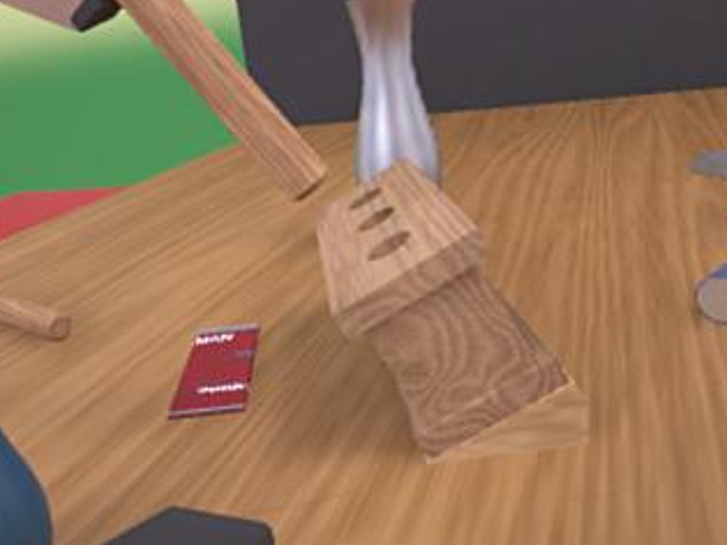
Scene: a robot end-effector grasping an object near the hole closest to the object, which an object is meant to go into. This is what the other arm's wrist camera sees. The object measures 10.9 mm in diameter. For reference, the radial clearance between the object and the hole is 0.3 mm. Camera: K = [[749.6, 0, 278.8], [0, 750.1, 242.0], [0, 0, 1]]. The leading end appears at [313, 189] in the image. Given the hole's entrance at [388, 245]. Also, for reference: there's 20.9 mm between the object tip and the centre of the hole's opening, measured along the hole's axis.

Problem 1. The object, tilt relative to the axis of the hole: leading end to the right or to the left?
Right

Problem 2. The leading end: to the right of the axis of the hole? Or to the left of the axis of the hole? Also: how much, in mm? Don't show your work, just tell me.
Left, 7.4 mm

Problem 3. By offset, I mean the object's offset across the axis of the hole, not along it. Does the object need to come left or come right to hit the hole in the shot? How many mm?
Right, 7.4 mm

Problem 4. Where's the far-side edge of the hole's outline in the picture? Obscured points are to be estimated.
[384, 239]

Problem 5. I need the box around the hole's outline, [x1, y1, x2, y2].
[367, 231, 410, 260]

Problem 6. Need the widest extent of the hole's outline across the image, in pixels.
50 px

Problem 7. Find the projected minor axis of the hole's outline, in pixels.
15 px

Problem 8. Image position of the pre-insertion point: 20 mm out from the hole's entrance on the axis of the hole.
[342, 174]

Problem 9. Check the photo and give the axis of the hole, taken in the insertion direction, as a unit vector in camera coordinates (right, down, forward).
[0.55, 0.81, 0.22]

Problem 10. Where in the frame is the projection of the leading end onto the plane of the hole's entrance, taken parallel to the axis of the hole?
[362, 264]

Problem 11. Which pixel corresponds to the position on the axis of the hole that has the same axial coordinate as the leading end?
[340, 170]
